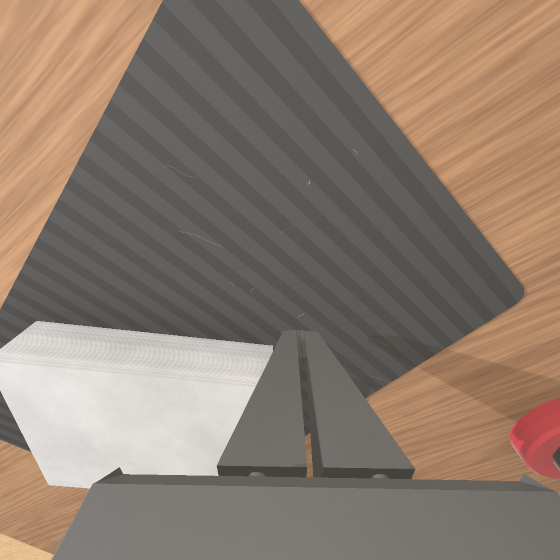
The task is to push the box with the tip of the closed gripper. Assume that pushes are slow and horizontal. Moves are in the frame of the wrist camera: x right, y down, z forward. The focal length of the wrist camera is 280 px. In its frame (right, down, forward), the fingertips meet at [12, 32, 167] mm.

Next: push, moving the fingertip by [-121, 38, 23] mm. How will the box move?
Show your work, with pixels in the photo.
The push goes from [300, 333] to [119, 383].
In the photo, it goes mostly left.
The center of mass is at [154, 419]. Projected to the push's height, it's at [149, 431].
The push's line passes above the center of mass.
Pushing left, above the center of mass, turns it counterclockwise.
Answer: It slides, and turns counterclockwise by about 10° (seen from above).
